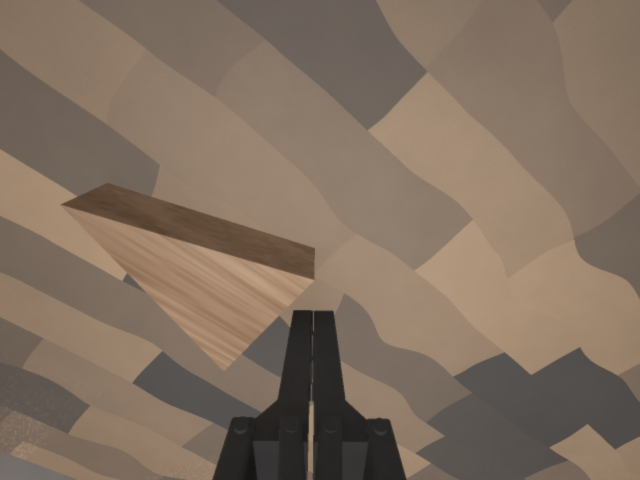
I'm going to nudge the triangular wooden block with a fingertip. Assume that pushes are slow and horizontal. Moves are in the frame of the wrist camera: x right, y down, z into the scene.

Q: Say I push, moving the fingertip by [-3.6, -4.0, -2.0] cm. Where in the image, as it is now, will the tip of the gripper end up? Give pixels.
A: [226, 245]

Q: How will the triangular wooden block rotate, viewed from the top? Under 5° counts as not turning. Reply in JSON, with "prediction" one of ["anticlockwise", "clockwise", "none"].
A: {"prediction": "anticlockwise"}
